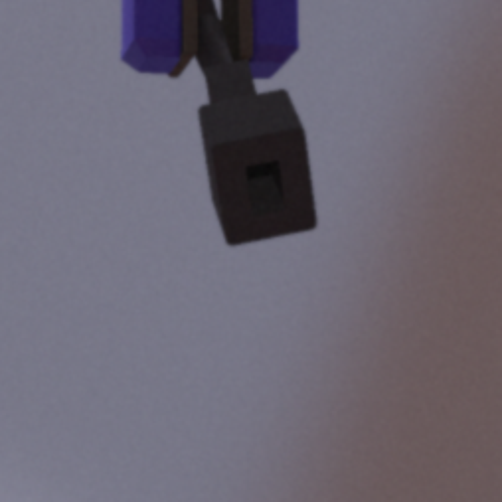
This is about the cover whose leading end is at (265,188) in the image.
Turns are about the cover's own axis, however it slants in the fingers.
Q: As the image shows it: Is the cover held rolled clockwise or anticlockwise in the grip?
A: anticlockwise
